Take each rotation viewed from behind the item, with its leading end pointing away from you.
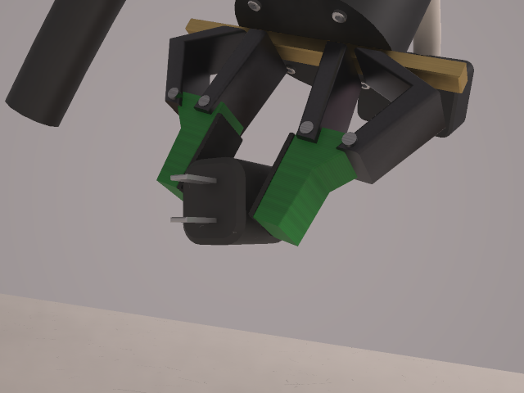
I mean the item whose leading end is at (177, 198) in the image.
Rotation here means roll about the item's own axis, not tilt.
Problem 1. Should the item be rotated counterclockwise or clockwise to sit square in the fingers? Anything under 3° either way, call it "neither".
Counterclockwise
